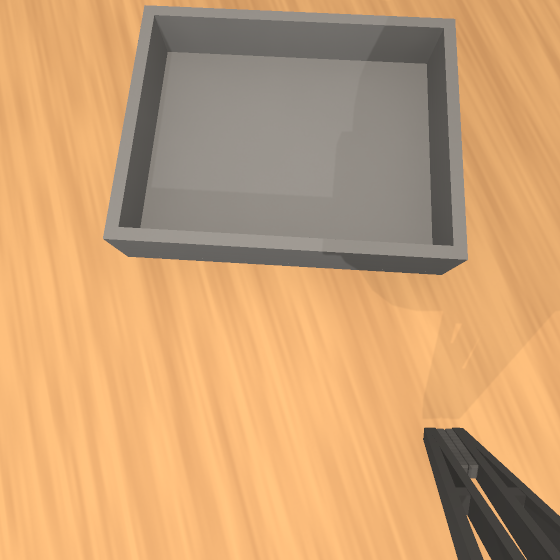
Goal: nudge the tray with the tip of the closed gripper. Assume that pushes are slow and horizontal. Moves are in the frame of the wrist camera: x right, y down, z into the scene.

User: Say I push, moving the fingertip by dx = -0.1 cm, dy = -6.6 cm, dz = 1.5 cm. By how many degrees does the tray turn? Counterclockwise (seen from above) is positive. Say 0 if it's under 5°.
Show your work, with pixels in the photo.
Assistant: The push goes from (443, 433) to (418, 217).
In the photo, it goes mostly up.
The center of mass is at (290, 144).
The push's line passes right of the center of mass.
Pushing up, right of the center of mass, turns it counterclockwise.
Answer: 12
